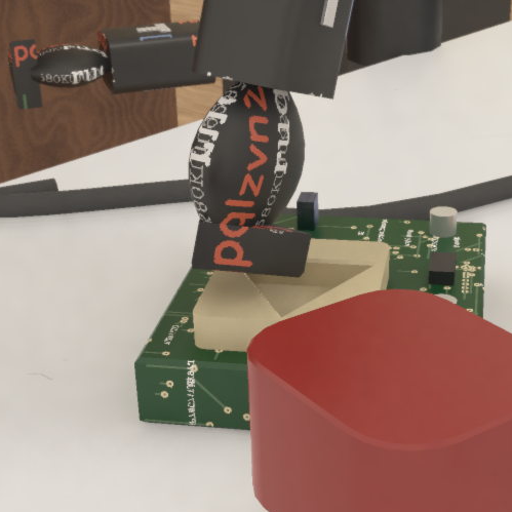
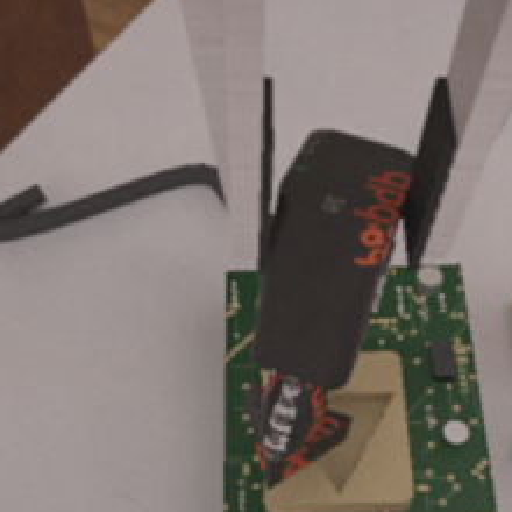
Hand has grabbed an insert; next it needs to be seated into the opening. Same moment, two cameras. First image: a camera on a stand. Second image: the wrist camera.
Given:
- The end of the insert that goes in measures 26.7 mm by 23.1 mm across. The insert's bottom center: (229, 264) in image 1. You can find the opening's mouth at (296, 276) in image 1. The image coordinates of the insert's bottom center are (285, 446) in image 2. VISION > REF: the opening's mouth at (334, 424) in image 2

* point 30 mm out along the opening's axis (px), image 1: (293, 142)
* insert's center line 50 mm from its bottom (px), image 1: (276, 20)
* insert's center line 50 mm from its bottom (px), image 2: (322, 291)
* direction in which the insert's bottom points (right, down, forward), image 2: [-0.12, 0.72, 0.69]
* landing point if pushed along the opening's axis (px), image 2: (286, 455)
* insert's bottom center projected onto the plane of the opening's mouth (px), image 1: (231, 289)
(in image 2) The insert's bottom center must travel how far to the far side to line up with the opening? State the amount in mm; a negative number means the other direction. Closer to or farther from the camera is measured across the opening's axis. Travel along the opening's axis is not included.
9.0
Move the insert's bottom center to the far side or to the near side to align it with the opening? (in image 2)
far side
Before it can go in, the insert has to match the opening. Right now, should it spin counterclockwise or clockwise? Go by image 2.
counterclockwise
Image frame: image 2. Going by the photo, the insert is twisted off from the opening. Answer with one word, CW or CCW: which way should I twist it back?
CCW
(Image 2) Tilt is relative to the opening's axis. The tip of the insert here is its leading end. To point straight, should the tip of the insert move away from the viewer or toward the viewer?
away
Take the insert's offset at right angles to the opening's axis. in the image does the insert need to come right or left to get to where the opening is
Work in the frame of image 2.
right
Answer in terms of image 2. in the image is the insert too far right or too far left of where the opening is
too far left
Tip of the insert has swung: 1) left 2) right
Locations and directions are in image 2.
1
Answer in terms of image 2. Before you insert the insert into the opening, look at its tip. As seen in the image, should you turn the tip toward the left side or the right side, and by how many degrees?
The right side, 9 degrees
